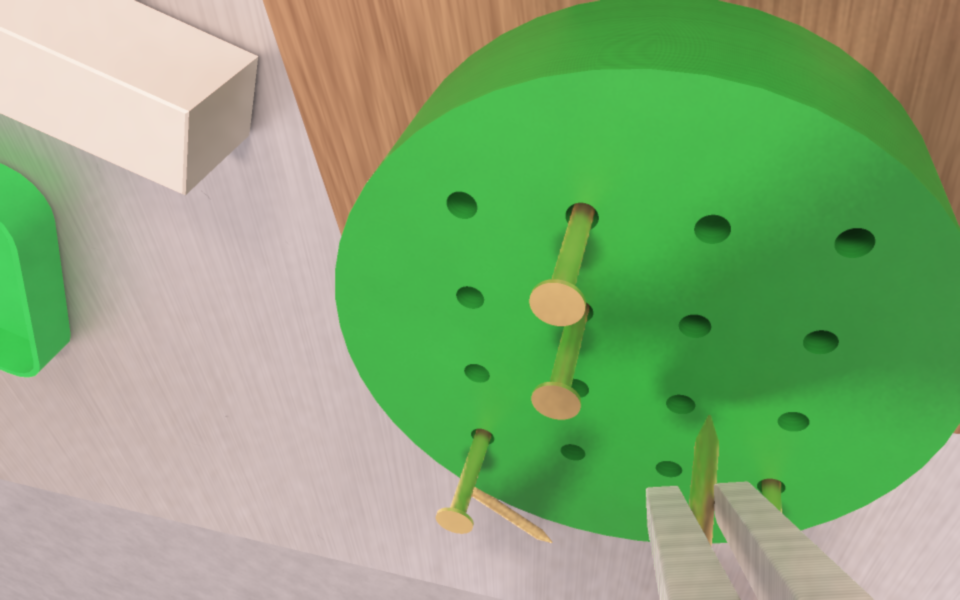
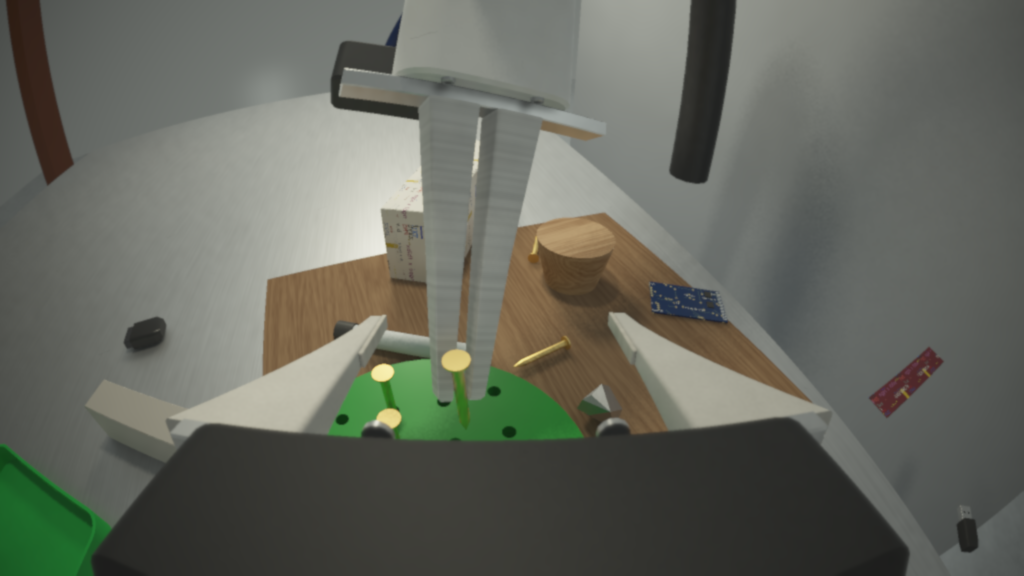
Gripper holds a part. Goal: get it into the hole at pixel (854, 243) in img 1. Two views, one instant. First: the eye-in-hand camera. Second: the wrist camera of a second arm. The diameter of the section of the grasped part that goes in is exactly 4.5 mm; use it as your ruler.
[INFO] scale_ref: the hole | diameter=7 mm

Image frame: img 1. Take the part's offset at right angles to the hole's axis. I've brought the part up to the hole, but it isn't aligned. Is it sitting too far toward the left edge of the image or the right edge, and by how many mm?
The left edge, 29 mm
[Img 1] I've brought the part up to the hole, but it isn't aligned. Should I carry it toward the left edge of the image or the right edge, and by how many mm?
The right edge, 29 mm
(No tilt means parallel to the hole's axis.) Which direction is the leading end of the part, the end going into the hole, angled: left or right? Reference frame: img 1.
right
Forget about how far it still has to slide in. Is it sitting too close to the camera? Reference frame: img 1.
No
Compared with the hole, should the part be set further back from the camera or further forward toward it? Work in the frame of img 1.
Further forward
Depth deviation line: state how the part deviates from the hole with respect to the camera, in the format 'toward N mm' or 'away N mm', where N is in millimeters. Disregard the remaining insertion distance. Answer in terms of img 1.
away 26 mm
